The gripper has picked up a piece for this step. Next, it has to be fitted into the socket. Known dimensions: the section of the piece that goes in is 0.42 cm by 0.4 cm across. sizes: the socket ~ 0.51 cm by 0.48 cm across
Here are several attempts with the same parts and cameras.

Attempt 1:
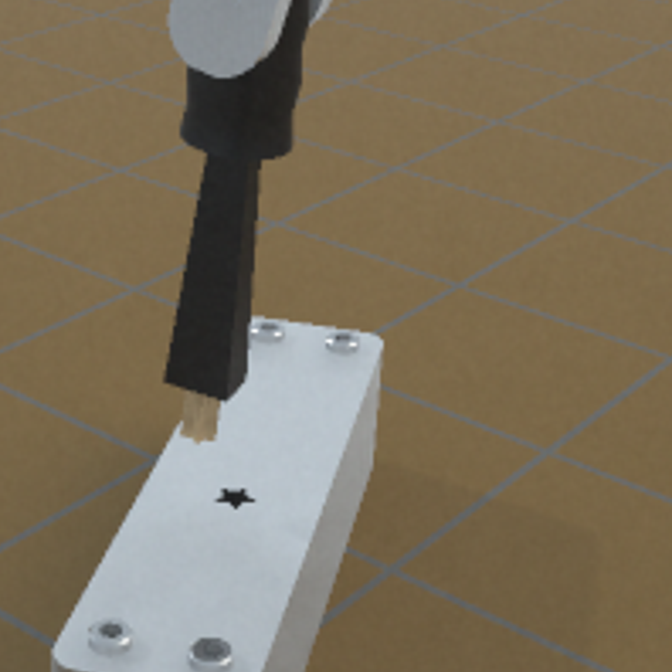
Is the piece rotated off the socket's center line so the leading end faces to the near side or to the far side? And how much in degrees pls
1.3° to the far side

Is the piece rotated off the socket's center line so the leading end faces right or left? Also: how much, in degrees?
4.6° left

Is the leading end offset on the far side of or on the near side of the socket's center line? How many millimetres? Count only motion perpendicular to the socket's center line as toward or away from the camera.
1 mm to the far side
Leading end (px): [198, 435]
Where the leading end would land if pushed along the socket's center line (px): [196, 489]
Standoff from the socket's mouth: 7 mm

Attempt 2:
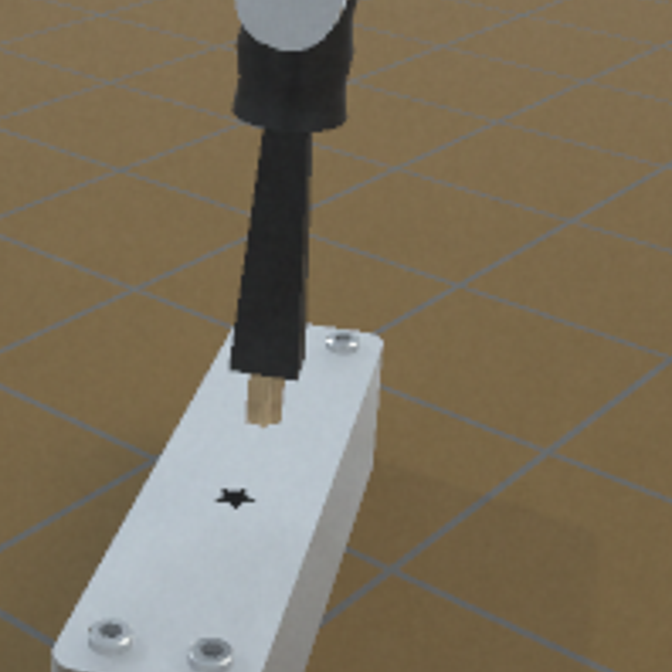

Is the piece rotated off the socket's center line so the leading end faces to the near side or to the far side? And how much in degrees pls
0.7° to the near side

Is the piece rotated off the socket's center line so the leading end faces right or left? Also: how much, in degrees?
1.9° left

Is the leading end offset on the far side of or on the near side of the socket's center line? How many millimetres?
1 mm to the far side
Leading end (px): [262, 420]
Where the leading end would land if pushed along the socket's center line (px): [258, 494]
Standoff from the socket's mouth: 10 mm

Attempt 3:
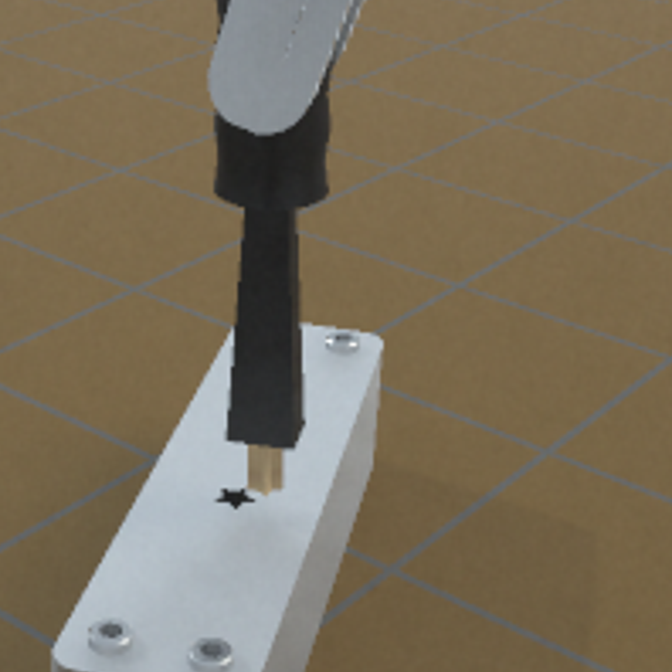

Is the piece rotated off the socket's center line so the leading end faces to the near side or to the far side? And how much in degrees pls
0.4° to the far side

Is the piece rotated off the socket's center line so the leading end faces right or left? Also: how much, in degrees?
1.5° right

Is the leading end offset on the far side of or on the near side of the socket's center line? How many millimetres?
2 mm to the near side
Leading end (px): [264, 487]
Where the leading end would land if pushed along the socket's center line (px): [263, 506]
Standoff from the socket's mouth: 3 mm

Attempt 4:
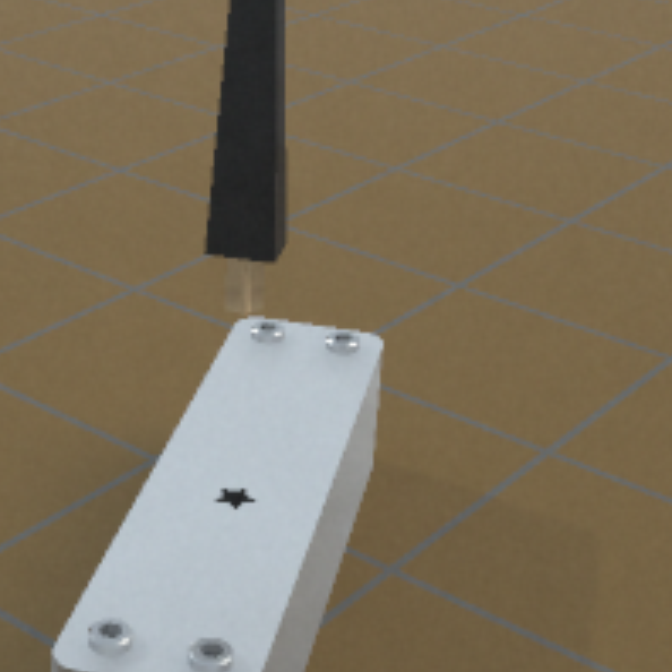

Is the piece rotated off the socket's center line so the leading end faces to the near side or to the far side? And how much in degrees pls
0.0°

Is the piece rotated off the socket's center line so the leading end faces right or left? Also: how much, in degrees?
0.0°

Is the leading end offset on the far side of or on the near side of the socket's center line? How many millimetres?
0 mm
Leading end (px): [243, 308]
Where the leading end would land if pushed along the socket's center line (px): [235, 497]
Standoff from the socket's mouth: 25 mm

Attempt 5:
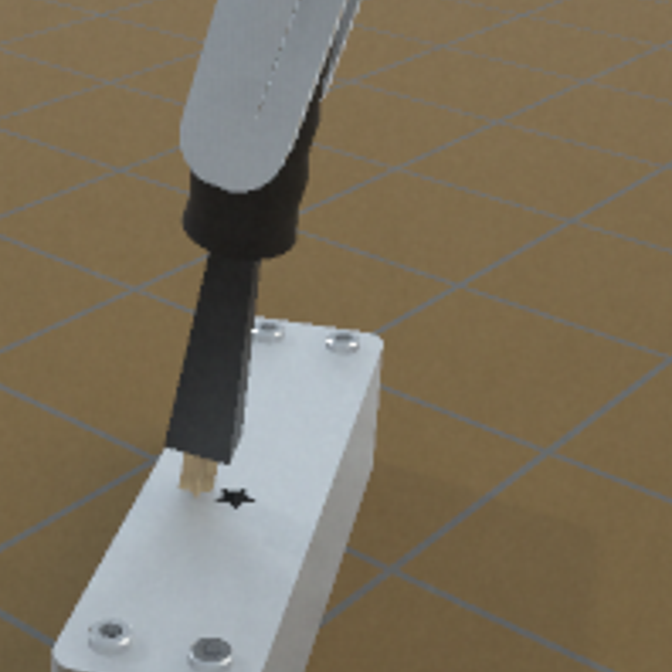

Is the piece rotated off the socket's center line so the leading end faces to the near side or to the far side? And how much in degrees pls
11.0° to the far side

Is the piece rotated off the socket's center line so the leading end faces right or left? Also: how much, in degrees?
5.9° left

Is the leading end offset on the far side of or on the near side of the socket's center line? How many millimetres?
1 mm to the far side
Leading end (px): [195, 486]
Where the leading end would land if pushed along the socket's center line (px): [195, 490]
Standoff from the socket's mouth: 1 mm

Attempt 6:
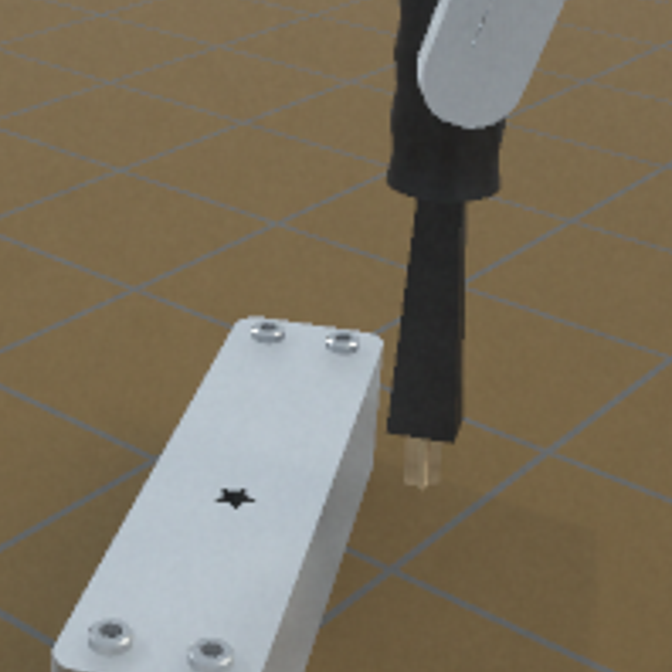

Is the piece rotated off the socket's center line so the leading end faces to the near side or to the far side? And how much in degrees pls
1.4° to the near side

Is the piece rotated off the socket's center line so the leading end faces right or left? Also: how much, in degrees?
1.0° right

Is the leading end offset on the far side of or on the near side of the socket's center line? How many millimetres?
3 mm to the far side
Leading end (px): [420, 481]
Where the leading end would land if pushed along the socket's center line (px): [418, 497]
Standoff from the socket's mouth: 2 mm

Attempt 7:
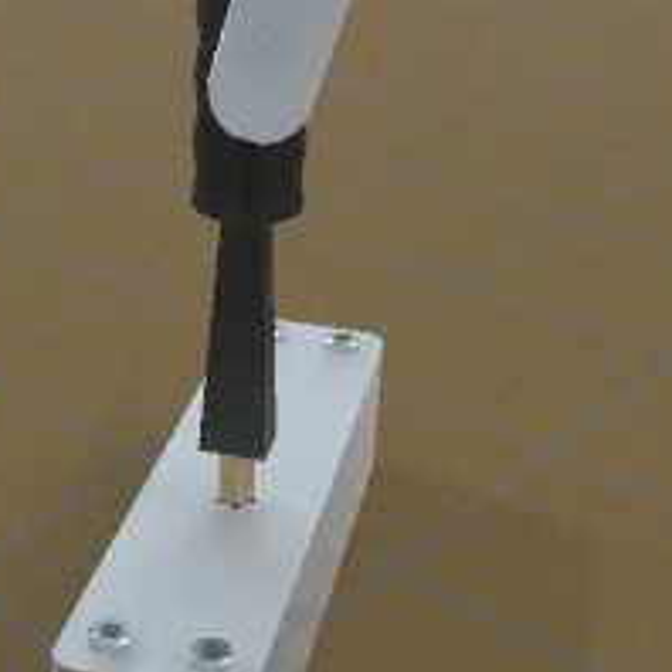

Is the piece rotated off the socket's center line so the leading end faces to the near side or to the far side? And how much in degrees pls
0.2° to the far side

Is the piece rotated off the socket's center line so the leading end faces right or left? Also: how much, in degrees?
0.2° right

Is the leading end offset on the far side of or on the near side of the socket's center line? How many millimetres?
0 mm
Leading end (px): [235, 496]
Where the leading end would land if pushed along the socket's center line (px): [235, 497]
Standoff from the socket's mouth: 0 mm

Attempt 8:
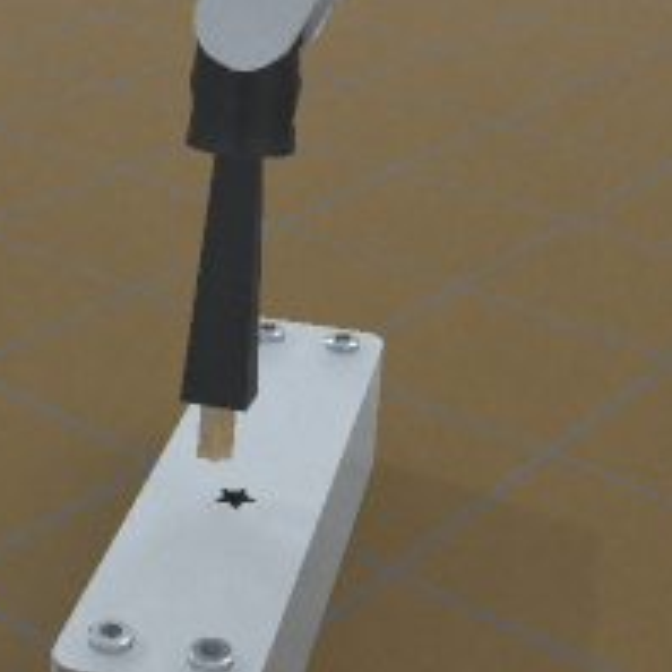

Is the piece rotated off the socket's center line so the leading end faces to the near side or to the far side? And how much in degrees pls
8.3° to the near side

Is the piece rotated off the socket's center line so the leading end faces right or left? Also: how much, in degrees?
2.4° left

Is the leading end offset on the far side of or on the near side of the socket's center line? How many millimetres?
2 mm to the far side
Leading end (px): [213, 456]
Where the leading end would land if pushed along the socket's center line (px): [212, 488]
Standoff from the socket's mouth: 4 mm
